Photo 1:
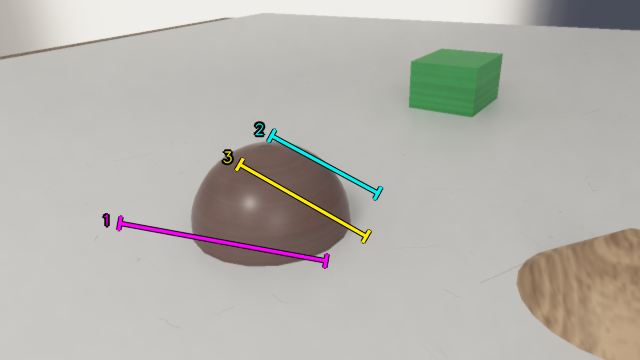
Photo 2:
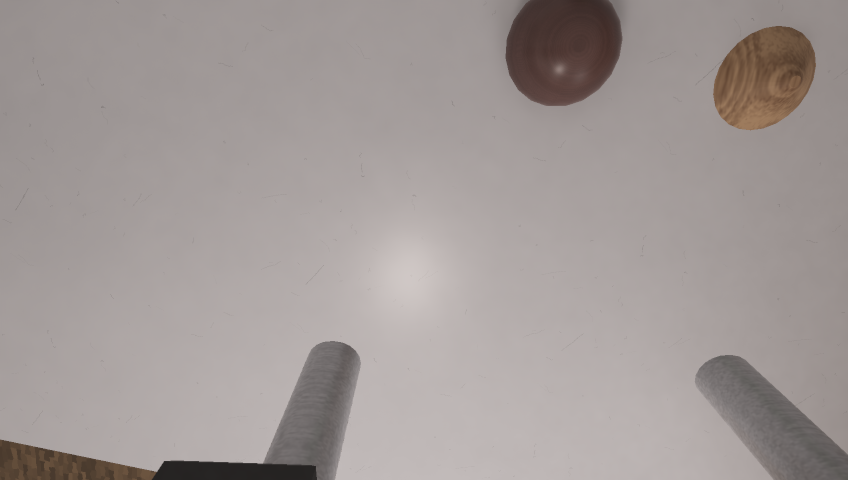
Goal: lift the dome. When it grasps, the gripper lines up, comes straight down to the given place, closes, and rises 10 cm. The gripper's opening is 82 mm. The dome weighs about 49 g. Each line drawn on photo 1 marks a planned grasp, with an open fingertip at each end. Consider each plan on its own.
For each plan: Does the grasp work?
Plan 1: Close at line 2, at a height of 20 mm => No
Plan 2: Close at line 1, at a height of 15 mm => No
